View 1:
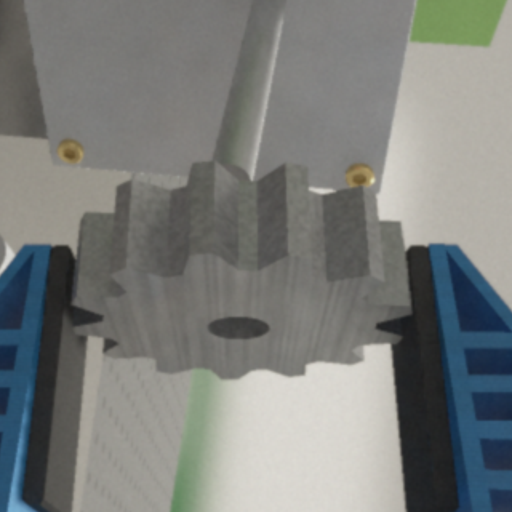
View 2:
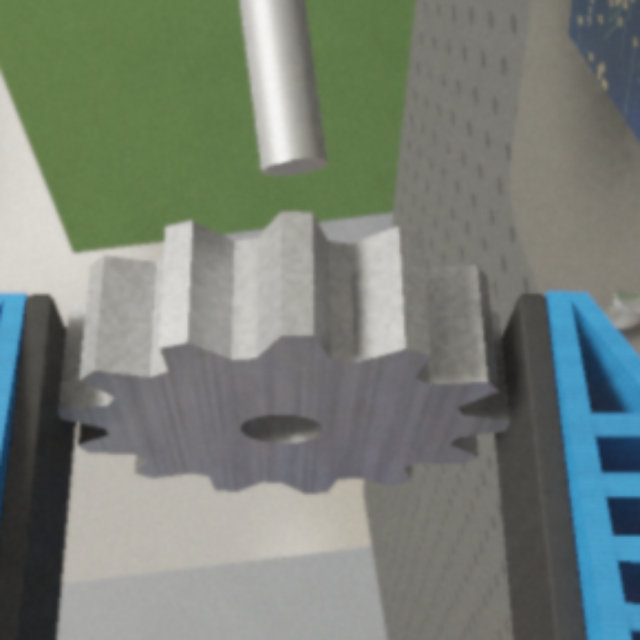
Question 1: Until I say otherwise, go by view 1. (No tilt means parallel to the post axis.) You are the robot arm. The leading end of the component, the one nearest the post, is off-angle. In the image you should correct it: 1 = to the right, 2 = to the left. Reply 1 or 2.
1
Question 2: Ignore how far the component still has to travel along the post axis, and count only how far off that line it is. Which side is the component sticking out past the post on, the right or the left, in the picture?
right
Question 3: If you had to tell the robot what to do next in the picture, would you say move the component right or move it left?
I'd say move it left.
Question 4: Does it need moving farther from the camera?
Yes.
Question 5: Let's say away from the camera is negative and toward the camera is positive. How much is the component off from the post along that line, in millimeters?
+1.6 mm
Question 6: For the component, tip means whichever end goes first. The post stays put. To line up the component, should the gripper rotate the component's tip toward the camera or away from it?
Rotate the tip 19° away from the camera.
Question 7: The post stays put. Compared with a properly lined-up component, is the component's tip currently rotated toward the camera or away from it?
The tip is rotated 19° toward the camera.
